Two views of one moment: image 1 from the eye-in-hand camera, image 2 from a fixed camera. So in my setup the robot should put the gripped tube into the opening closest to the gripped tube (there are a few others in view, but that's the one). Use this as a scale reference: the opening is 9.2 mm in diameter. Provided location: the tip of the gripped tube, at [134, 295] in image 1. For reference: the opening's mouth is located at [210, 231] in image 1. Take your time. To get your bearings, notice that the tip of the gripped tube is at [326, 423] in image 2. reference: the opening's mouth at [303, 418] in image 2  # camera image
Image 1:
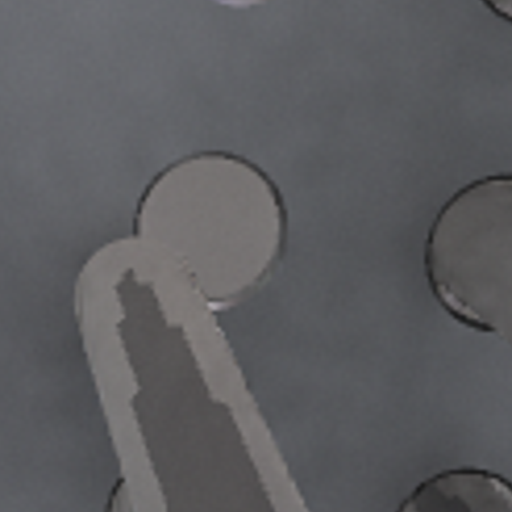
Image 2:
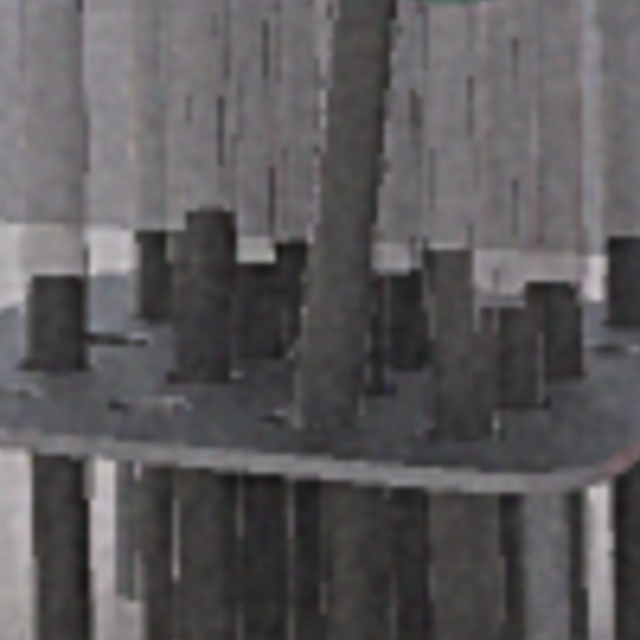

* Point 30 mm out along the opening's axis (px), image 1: [256, 295]
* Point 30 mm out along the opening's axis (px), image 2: [297, 159]
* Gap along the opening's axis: 0.6 mm
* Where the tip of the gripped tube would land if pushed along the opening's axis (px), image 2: [327, 428]
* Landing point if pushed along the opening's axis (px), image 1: [133, 294]

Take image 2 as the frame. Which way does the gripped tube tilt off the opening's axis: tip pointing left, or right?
Left

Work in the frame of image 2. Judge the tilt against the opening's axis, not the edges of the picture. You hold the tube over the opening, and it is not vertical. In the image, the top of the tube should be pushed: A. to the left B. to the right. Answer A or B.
A

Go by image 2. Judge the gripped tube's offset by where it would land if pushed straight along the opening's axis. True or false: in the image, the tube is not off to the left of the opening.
True

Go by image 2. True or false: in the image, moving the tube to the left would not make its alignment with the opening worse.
True

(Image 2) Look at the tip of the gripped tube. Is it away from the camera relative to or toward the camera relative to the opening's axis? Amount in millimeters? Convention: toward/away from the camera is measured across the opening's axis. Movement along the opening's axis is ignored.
Toward, 5.7 mm

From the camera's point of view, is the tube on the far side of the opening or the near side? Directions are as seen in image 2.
The near side

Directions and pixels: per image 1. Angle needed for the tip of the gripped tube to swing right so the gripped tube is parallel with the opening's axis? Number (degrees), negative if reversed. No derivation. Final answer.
2
